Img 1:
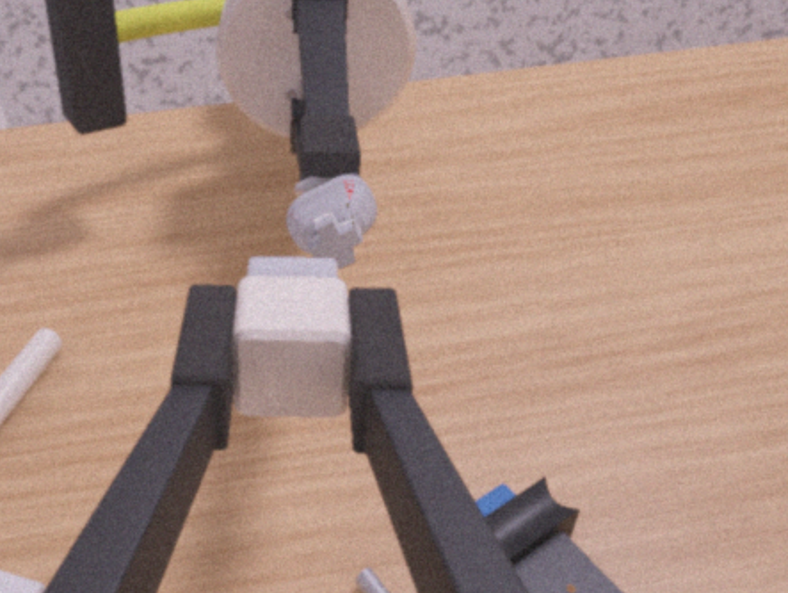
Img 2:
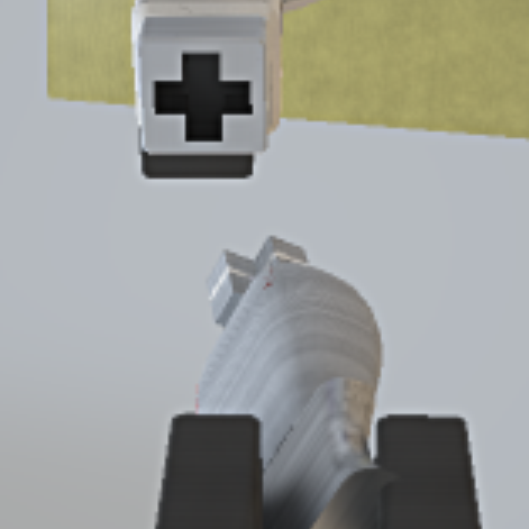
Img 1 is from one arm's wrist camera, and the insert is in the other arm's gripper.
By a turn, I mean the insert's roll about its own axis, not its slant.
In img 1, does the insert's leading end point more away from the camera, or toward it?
Toward
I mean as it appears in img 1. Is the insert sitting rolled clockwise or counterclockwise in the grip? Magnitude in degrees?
Counterclockwise, 29°
